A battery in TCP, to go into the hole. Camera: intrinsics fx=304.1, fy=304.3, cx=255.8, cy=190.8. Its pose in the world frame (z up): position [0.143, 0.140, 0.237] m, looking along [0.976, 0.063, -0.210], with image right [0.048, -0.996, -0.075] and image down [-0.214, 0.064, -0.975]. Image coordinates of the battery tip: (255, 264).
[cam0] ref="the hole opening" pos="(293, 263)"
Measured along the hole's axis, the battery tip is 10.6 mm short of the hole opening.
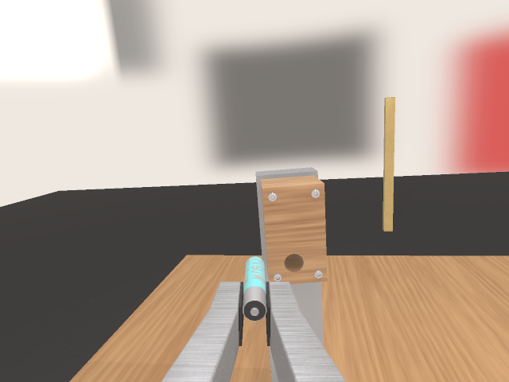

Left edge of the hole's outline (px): (284, 264)
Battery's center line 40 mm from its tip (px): (254, 305)
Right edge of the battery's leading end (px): (263, 263)
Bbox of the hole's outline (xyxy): [284, 254, 303, 272]
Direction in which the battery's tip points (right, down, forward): [0.00, -0.21, 0.98]
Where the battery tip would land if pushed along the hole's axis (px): (254, 257)
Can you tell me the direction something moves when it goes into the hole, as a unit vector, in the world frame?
[1.00, 0.07, 0.00]
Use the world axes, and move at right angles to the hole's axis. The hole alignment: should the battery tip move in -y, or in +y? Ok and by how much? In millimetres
-y, 23.4 mm
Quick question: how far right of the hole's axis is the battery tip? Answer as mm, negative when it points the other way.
-22.7
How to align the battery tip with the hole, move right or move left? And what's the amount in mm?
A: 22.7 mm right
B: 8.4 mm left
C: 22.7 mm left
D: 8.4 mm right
A
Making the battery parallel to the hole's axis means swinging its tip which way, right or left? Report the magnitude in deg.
Left, 1 degree
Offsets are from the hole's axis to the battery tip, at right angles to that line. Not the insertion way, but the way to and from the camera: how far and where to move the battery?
8.4 mm farther from the camera
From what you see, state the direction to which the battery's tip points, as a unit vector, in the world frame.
[1.00, 0.05, 0.00]
